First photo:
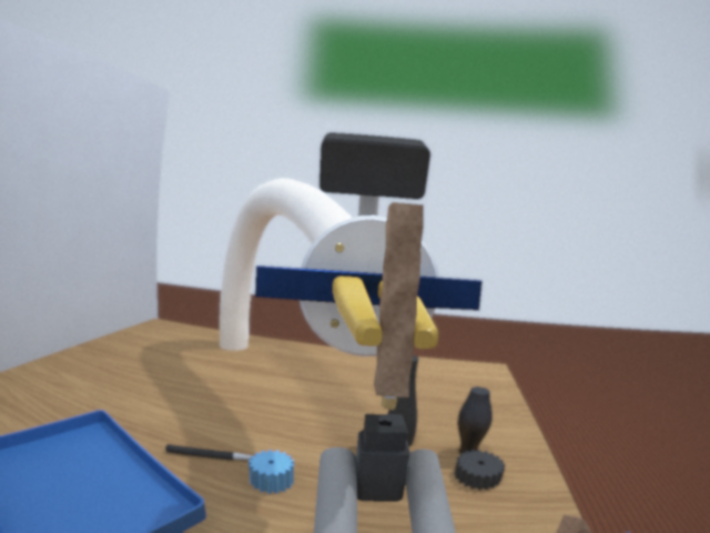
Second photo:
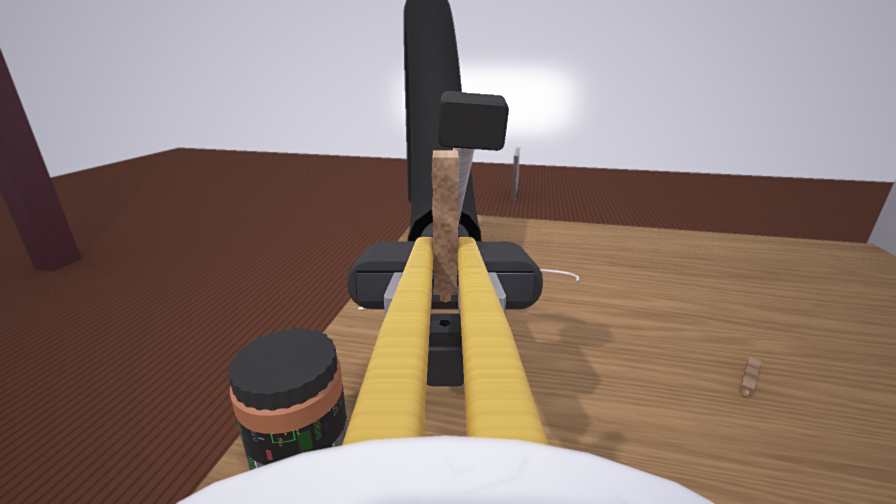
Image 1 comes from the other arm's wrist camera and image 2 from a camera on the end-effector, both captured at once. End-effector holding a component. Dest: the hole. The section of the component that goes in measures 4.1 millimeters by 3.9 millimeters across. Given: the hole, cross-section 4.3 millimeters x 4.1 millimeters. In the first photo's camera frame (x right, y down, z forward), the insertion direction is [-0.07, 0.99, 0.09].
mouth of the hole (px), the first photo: [385, 422]
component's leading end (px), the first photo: [388, 406]
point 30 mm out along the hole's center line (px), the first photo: [395, 321]
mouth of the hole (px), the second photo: [444, 322]
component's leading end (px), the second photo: [445, 299]
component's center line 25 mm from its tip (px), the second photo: [445, 237]
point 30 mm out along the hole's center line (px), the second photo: [444, 248]
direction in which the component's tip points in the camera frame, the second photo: [0.00, 0.89, 0.45]
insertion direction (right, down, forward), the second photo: [0.00, 0.90, 0.43]
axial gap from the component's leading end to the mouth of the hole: 7.2 mm
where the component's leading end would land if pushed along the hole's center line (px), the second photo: [445, 315]
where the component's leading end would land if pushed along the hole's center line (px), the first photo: [386, 429]
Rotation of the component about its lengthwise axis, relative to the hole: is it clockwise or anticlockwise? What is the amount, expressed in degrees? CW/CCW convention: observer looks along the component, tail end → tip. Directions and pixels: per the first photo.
Can't tell exactly from this view: probably between 18° clockwise and 17° anticlockwise. A closer look or another angle would help.
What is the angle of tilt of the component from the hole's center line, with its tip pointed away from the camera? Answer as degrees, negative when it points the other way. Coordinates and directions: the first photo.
-1
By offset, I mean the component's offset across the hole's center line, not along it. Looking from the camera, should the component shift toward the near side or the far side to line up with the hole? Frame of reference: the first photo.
Far side
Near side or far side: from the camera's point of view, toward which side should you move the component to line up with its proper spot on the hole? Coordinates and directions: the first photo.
Far side
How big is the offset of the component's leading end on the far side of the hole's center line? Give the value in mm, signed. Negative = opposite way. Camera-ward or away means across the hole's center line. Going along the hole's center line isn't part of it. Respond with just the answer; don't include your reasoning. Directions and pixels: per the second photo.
4.3
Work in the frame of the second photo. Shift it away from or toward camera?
Toward
